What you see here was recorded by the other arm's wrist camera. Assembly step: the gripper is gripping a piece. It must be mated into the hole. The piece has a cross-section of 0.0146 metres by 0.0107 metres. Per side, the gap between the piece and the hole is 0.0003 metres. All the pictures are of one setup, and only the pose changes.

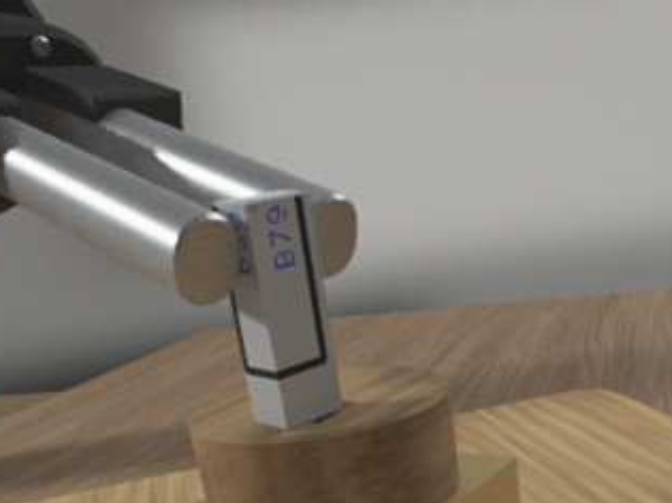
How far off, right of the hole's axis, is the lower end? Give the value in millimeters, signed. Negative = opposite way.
-4.1
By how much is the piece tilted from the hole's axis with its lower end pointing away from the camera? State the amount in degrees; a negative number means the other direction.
3
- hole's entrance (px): (318, 411)
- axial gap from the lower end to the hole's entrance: 0.6 mm

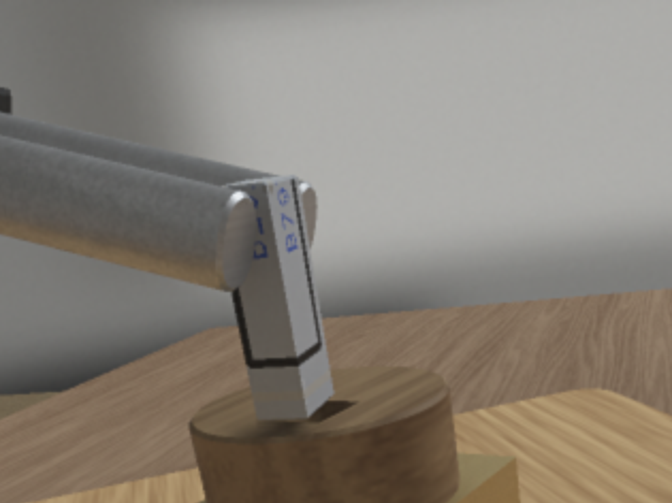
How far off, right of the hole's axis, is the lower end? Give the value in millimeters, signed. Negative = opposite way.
-4.3
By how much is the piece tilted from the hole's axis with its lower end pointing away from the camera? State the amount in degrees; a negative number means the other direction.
2
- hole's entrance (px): (318, 411)
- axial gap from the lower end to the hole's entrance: 3.2 mm

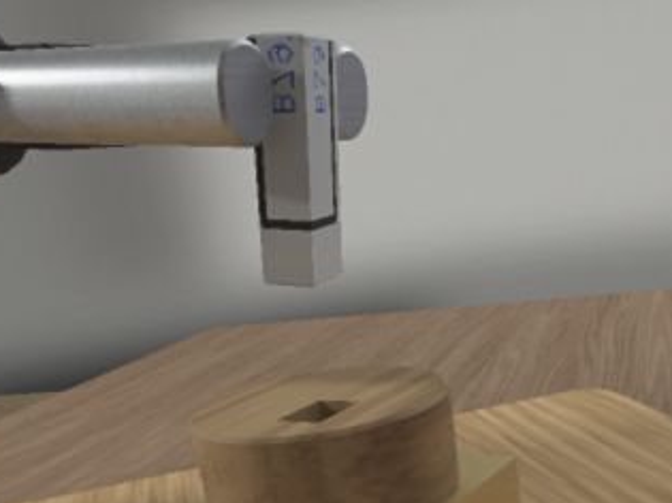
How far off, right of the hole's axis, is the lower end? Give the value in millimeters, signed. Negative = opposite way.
1.6
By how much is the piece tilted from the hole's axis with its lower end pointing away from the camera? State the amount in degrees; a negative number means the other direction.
5
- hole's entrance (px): (318, 411)
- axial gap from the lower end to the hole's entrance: 26.8 mm

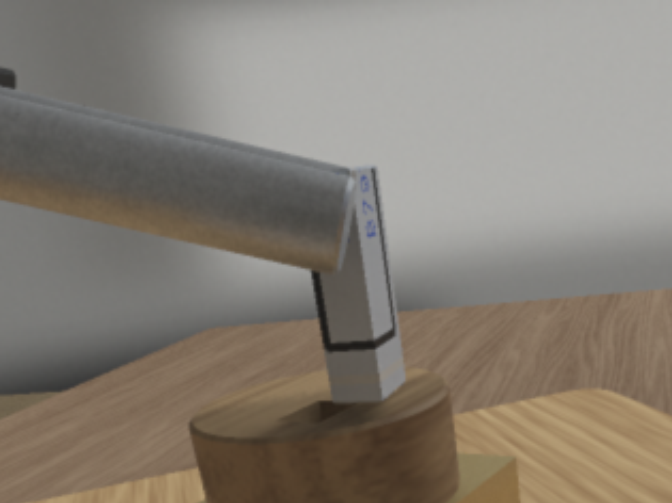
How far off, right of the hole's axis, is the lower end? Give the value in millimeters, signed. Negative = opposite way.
11.1
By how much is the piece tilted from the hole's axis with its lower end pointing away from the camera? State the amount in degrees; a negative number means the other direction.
0
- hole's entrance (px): (318, 411)
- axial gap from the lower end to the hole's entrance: 3.3 mm

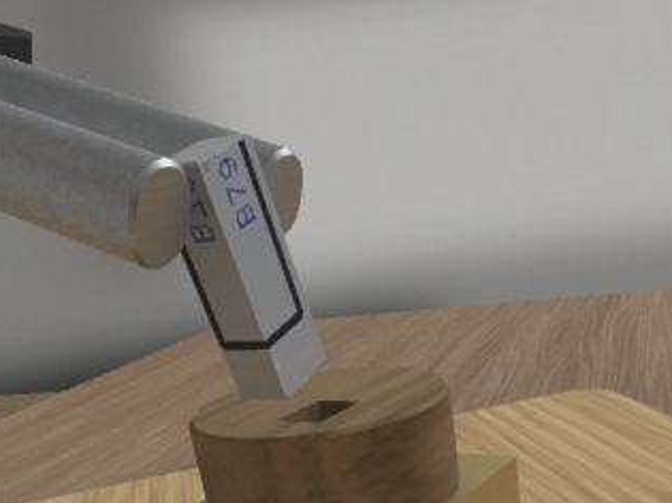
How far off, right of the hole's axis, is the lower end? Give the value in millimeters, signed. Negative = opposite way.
-5.5
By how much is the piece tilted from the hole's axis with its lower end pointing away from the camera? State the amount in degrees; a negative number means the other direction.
12
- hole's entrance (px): (318, 411)
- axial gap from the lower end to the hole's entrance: 10.4 mm

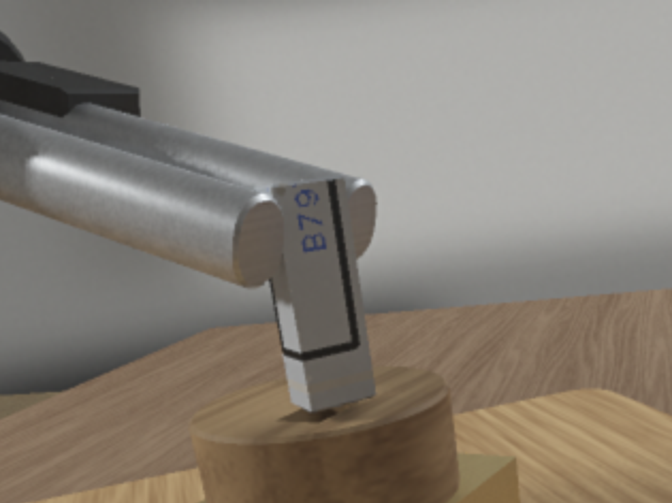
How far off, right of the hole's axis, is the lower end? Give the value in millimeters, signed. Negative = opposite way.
3.4
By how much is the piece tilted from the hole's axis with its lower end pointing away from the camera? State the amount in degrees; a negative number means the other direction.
0
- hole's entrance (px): (318, 411)
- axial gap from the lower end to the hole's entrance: 2.2 mm

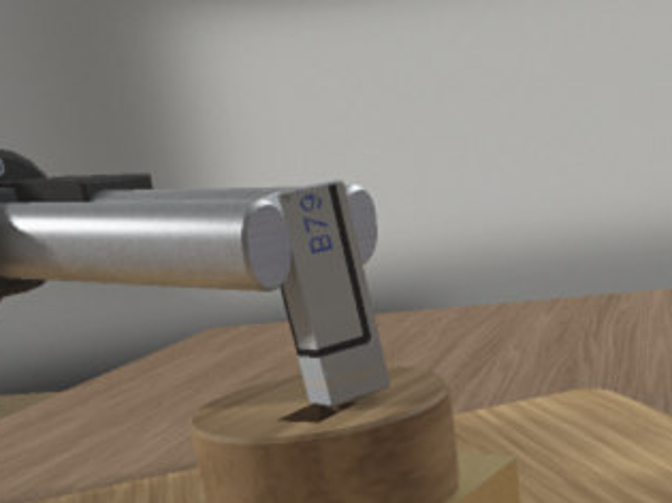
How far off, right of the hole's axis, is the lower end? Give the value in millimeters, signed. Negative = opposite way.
7.1
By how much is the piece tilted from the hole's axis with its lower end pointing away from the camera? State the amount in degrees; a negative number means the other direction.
-4
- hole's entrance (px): (318, 411)
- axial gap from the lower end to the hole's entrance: 0.9 mm

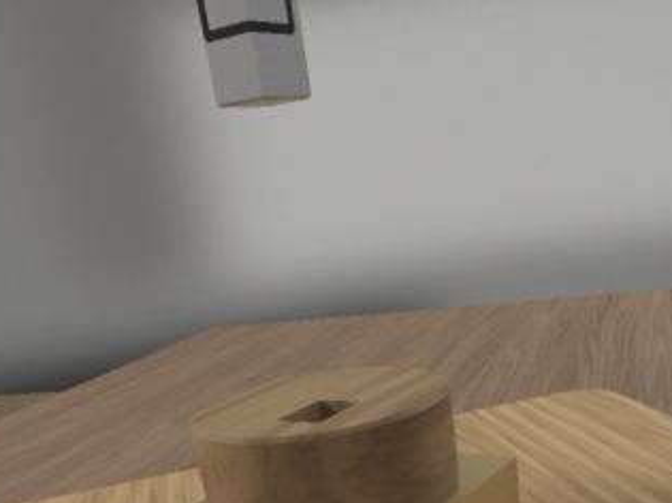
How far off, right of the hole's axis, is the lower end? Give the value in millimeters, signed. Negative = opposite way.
0.0
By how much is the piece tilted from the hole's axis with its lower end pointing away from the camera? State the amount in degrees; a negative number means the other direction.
0
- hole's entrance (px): (318, 411)
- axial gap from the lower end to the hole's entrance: 59.0 mm
